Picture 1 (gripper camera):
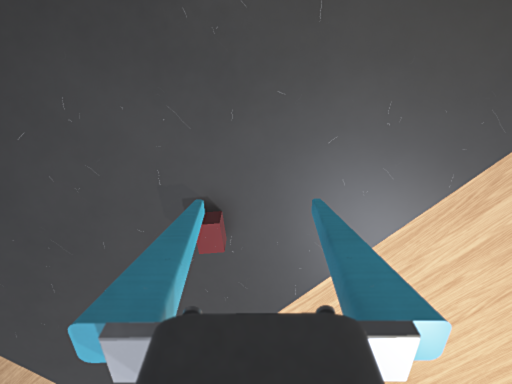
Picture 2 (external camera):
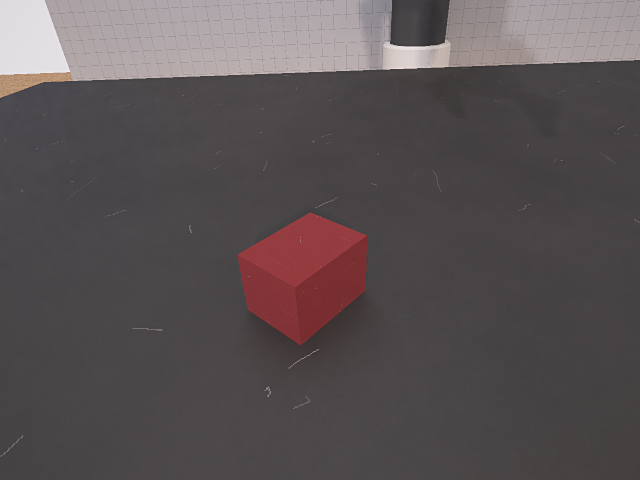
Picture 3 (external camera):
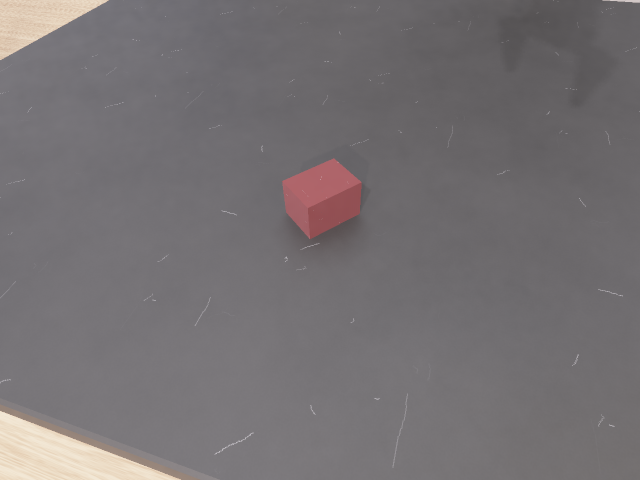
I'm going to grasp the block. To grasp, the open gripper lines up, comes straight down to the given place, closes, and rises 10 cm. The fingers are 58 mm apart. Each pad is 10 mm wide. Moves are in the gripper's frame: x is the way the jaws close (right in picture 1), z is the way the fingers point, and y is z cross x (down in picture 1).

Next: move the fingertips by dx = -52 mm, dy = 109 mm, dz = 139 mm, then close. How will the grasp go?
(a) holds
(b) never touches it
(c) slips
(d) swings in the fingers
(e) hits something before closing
a

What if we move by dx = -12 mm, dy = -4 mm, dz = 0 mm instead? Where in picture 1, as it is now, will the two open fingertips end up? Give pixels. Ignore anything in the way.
(181, 199) and (290, 198)

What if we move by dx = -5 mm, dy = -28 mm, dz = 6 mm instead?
(191, 153) and (304, 152)

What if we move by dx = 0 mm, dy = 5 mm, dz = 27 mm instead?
(211, 192) and (304, 192)

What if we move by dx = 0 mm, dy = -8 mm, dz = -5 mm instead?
(201, 196) and (314, 195)

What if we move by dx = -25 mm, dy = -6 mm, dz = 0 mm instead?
(156, 197) and (265, 196)

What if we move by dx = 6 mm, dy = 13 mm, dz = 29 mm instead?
(222, 203) and (312, 202)

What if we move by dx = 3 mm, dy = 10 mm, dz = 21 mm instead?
(216, 203) and (310, 202)

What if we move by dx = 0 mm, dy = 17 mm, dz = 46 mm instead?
(216, 196) and (299, 195)
